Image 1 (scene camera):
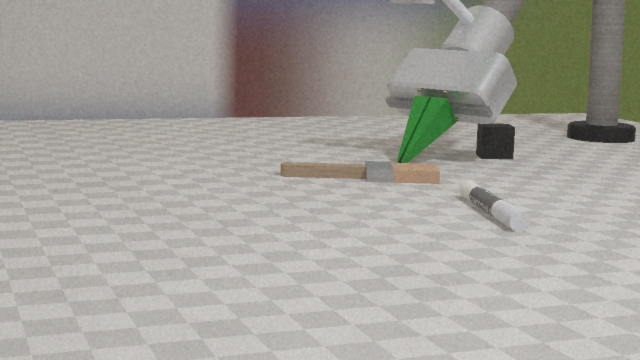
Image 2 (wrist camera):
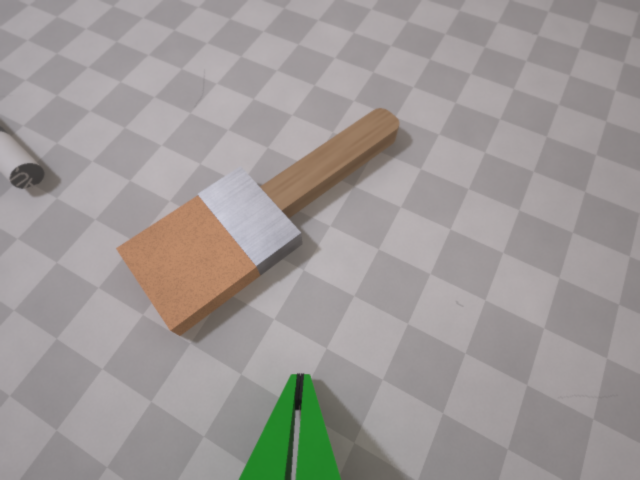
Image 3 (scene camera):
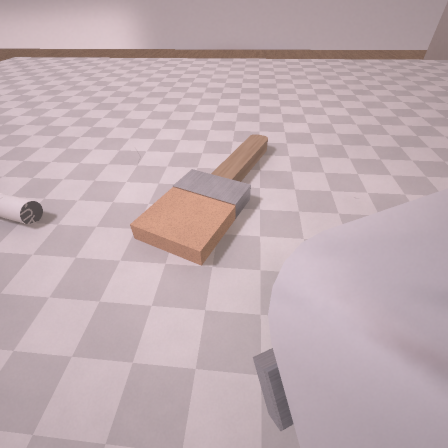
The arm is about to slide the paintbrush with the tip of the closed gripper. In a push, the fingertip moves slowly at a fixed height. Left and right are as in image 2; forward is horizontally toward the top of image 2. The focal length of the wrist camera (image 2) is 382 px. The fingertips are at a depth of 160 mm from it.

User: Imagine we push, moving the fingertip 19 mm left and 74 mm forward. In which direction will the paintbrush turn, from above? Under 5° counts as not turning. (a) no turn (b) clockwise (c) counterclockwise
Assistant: a

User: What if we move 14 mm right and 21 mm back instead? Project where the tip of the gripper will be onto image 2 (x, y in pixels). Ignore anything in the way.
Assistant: (335, 434)
